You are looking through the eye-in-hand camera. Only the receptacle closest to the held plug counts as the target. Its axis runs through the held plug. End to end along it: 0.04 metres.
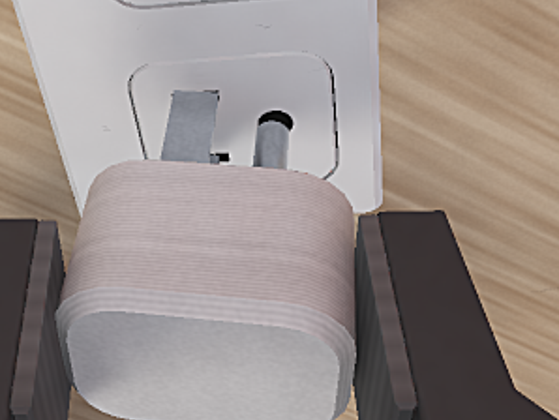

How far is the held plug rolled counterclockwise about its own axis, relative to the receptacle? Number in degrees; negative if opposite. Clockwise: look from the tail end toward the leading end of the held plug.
-6
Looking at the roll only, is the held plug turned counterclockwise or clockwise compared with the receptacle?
clockwise
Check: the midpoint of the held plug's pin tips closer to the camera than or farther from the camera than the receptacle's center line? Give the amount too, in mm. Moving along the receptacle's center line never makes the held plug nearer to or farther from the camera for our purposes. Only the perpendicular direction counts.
closer, 1 mm
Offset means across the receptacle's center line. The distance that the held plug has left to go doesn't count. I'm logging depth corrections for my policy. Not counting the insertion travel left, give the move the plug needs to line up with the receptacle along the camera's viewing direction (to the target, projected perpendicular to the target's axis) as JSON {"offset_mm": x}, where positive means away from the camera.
{"offset_mm": 1}
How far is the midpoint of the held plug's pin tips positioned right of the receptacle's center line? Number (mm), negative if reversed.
0
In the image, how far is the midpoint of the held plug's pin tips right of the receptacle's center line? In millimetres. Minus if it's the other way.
0
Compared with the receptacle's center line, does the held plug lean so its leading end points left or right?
right
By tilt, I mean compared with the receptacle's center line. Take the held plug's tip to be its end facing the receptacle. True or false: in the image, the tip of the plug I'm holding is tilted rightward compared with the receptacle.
True
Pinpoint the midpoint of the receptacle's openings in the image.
(235, 126)
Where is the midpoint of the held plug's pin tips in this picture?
(232, 127)
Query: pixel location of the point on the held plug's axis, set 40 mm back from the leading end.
(201, 374)
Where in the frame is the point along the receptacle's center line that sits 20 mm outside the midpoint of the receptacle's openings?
(234, 231)
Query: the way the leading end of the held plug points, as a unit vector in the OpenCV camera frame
[0.14, -0.62, 0.77]
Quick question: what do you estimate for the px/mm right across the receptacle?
6.8
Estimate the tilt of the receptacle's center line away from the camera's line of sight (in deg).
44 degrees
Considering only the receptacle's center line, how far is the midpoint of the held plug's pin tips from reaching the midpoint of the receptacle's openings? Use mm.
2 mm
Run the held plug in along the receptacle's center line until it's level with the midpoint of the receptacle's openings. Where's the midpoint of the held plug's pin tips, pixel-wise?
(232, 119)
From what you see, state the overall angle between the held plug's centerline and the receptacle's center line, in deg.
4 degrees
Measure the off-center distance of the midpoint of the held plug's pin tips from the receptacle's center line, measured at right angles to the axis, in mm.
2 mm
